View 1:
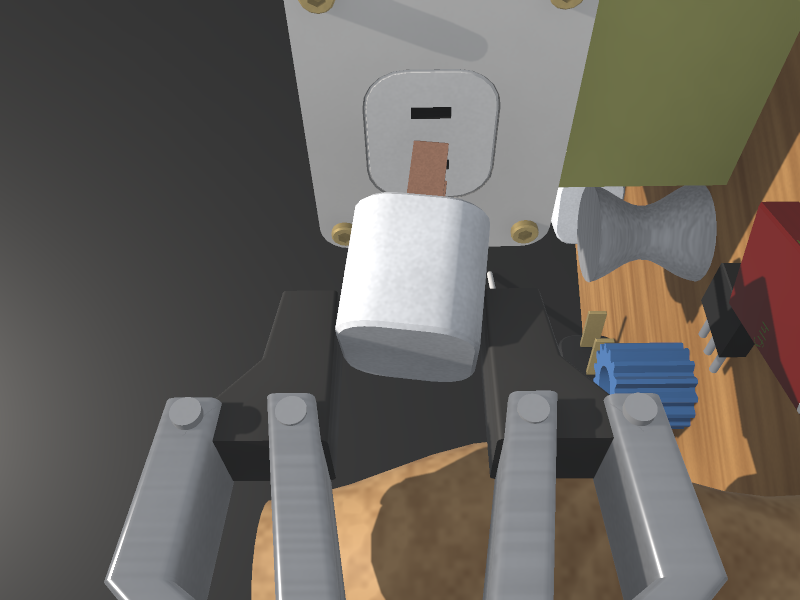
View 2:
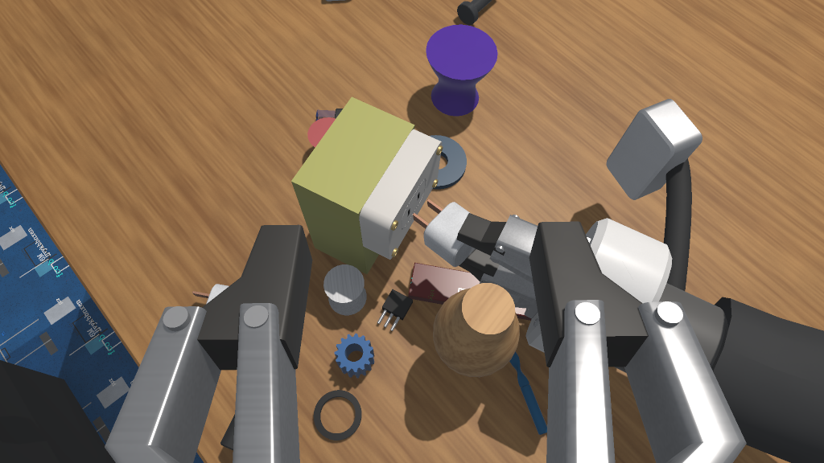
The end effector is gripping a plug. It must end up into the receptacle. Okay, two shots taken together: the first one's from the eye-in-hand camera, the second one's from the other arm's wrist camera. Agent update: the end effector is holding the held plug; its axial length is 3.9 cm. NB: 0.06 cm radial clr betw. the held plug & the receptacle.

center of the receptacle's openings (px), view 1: (430, 139)
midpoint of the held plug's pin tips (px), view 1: (431, 162)
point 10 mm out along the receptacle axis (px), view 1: (432, 176)
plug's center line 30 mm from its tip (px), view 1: (413, 309)
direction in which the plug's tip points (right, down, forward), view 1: [0.12, -0.92, 0.37]
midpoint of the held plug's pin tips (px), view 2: (420, 209)
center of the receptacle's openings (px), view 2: (413, 204)
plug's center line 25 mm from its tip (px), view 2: (452, 232)
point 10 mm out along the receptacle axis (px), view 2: (428, 211)
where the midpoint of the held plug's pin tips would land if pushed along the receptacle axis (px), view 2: (412, 205)
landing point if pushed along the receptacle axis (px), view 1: (430, 143)

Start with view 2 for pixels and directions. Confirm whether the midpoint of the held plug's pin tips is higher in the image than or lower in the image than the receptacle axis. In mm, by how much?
lower, 0.9 mm

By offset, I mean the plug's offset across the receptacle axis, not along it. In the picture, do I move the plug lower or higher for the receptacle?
Move it higher in the picture.

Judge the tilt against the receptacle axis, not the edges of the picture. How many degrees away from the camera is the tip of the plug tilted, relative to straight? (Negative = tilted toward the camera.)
13°

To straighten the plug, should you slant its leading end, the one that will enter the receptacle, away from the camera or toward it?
toward

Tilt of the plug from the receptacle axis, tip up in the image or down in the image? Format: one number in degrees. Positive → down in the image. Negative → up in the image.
-10

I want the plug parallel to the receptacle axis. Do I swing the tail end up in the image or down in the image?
up

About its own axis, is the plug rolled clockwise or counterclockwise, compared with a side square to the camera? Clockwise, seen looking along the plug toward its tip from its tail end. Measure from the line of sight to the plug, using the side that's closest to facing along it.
clockwise

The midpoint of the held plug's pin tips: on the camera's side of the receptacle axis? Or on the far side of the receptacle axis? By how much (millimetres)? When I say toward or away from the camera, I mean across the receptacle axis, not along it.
camera's side, 0.4 mm

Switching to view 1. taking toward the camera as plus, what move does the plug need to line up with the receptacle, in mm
+1.0 mm

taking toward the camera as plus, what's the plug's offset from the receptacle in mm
-1.0 mm
